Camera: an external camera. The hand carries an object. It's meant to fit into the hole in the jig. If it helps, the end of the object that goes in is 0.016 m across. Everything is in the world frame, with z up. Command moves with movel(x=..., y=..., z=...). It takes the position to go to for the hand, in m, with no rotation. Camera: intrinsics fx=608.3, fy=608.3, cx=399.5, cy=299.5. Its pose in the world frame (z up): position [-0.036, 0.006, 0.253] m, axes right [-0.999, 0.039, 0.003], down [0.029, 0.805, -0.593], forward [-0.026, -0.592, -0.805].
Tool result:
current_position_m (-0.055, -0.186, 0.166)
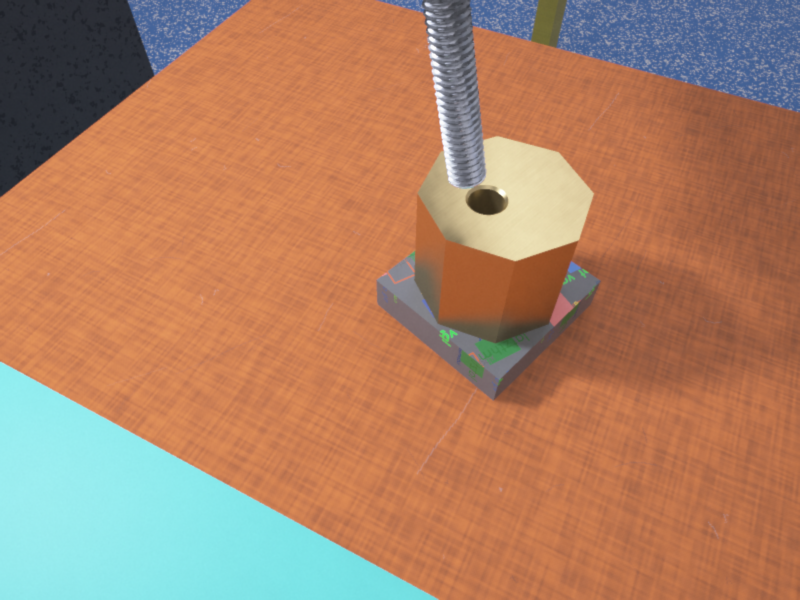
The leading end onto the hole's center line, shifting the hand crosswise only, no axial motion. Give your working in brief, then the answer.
Now at (-0.055, -0.186, 0.166)
Move by (-0.011, -0.007, 0.000)
x: -0.055 - 0.011 = -0.066
y: -0.186 - 0.007 = -0.193
z: 0.166 + 0.000 = 0.166
Answer: movel(x=-0.066, y=-0.193, z=0.166)
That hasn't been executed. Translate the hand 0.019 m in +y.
movel(x=-0.055, y=-0.167, z=0.166)
